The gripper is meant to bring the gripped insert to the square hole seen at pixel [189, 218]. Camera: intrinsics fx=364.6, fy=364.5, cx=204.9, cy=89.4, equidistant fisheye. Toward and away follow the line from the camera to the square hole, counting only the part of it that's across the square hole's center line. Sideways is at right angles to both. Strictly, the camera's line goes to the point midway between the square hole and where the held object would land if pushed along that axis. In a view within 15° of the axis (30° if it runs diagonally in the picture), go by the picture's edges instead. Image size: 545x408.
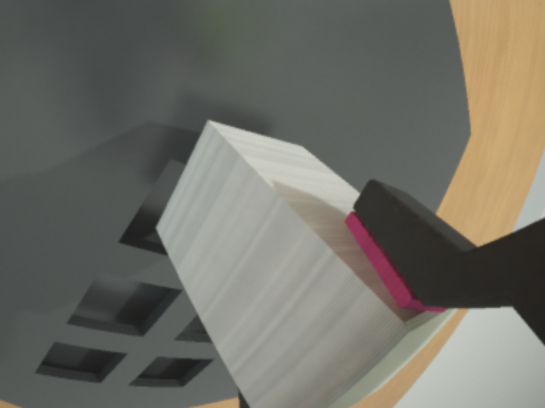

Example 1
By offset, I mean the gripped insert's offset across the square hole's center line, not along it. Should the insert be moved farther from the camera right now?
Yes
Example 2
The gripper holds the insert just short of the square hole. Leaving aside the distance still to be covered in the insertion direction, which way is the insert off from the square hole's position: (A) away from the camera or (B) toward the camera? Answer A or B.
B
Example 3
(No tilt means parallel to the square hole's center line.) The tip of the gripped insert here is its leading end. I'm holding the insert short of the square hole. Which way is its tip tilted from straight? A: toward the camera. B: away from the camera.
A
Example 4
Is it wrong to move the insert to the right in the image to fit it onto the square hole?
Yes
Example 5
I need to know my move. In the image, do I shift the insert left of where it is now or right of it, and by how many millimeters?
Left of it, 14.4 mm
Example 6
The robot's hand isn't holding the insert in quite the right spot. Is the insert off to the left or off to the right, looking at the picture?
It's off to the right.
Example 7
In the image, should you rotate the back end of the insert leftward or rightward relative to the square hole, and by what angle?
Leftward, 4°
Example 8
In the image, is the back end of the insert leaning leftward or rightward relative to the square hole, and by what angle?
Rightward, 4°
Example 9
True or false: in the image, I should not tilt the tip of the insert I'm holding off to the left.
True
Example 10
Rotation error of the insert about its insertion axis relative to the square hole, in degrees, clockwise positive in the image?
-7
